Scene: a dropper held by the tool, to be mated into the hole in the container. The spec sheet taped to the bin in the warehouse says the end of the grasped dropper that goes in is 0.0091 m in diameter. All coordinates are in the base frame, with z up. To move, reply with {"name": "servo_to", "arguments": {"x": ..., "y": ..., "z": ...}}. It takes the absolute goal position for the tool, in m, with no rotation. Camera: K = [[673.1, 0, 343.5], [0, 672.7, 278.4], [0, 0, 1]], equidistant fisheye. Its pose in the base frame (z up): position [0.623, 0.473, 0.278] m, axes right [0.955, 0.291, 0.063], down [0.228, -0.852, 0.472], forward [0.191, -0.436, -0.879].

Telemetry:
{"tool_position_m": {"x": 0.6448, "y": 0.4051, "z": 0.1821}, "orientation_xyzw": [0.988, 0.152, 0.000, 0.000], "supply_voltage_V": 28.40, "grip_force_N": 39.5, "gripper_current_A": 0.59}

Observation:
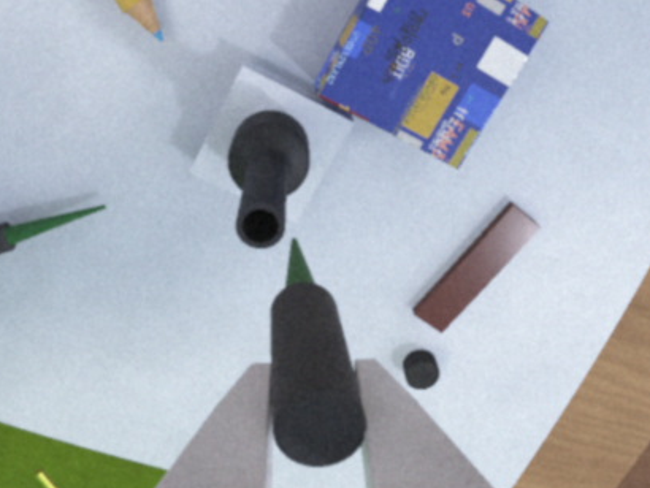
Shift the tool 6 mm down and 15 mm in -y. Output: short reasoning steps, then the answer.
Now at {"x": 0.6448, "y": 0.4051, "z": 0.1821}
Move by {"x": 0.0000, "y": -0.0150, "z": -0.0060}
x: 0.6448 + 0.0000 = 0.6448
y: 0.4051 - 0.0150 = 0.3901
z: 0.1821 - 0.0060 = 0.1761
So: {"name": "servo_to", "arguments": {"x": 0.6448, "y": 0.3901, "z": 0.1761}}
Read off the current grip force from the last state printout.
39.5 N
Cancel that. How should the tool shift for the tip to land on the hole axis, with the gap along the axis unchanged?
{"name": "servo_to", "arguments": {"x": 0.6353, "y": 0.4017, "z": 0.1821}}
